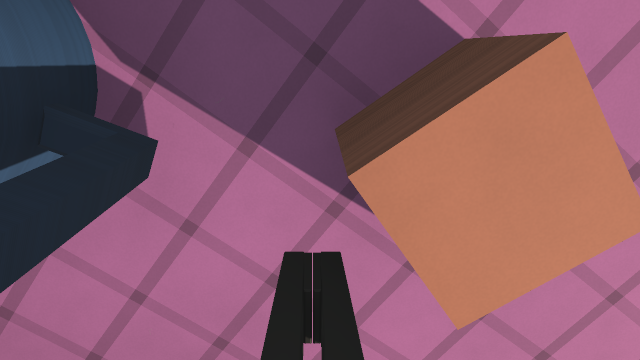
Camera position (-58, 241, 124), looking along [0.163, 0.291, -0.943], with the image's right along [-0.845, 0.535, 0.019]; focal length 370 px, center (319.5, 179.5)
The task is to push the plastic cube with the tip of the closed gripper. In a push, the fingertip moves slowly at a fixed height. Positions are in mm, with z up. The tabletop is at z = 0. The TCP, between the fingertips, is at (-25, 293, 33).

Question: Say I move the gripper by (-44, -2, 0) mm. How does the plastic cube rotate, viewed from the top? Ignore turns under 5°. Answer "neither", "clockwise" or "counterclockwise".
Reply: neither
